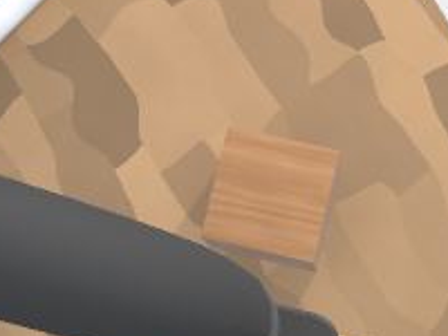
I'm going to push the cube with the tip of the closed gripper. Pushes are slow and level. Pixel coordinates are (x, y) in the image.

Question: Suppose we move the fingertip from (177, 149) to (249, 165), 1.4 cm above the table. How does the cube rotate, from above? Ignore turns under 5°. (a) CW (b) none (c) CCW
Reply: a
